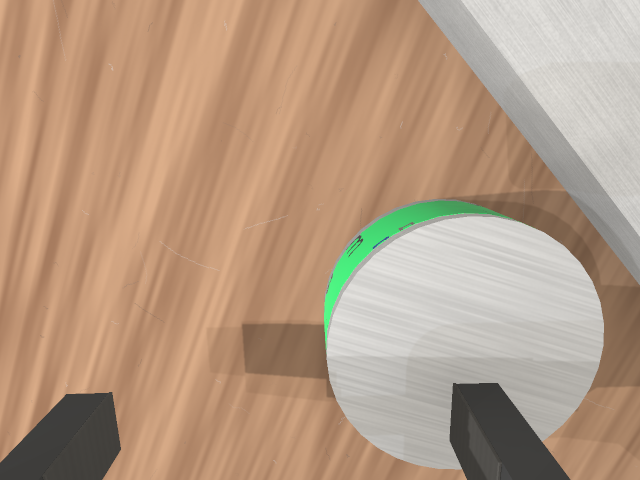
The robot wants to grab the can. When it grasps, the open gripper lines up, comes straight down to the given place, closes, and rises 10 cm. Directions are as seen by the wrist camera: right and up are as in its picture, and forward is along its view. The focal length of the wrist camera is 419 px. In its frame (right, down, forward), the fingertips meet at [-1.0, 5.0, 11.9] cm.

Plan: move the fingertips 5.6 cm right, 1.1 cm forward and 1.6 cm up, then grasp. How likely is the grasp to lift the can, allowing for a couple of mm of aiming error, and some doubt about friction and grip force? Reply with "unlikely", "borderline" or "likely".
borderline
